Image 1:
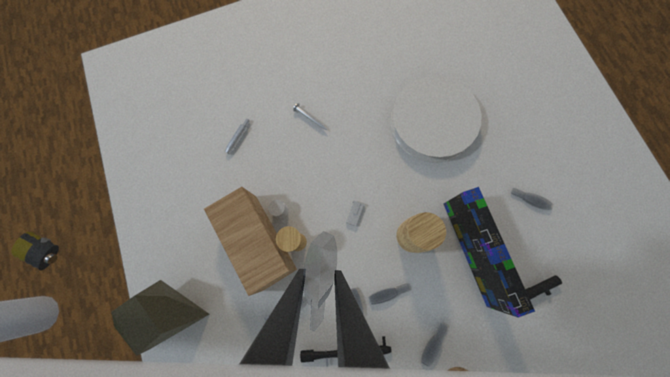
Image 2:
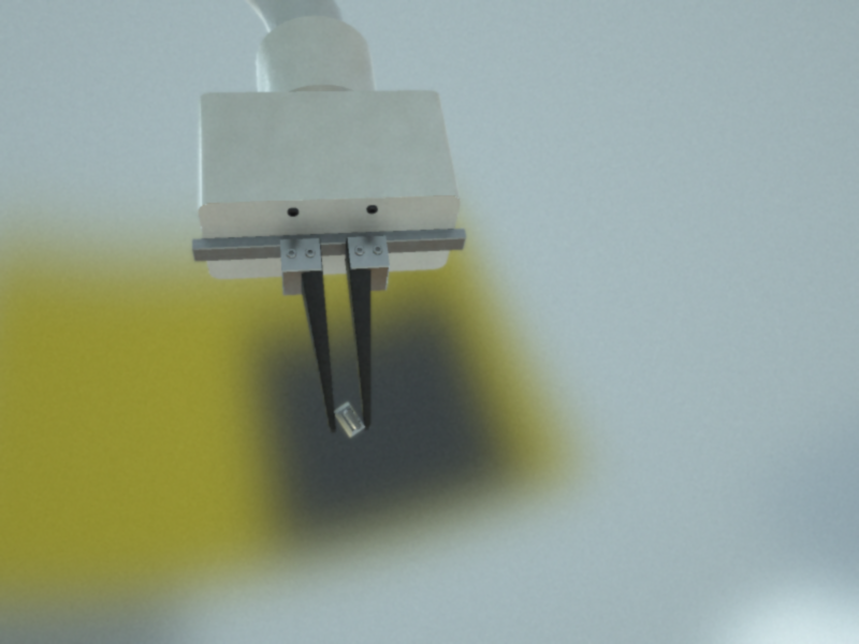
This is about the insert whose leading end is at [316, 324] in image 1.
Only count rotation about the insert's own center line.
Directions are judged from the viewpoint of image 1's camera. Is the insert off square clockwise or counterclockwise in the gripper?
Clockwise
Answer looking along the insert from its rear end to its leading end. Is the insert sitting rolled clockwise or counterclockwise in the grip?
Clockwise
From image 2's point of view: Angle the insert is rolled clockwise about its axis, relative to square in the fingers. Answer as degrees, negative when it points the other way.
-30.6
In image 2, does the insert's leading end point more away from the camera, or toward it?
Toward
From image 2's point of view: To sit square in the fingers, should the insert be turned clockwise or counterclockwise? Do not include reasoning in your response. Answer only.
Clockwise
